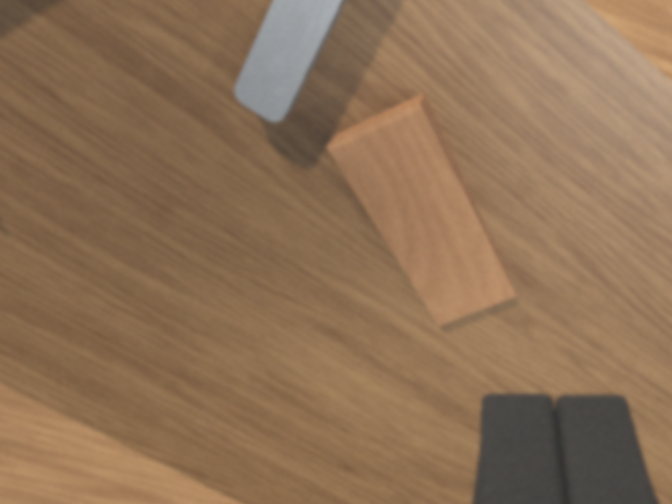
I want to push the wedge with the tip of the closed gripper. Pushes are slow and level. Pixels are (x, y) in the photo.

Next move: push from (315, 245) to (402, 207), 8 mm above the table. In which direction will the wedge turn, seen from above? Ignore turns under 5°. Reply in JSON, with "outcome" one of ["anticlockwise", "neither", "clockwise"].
{"outcome": "neither"}
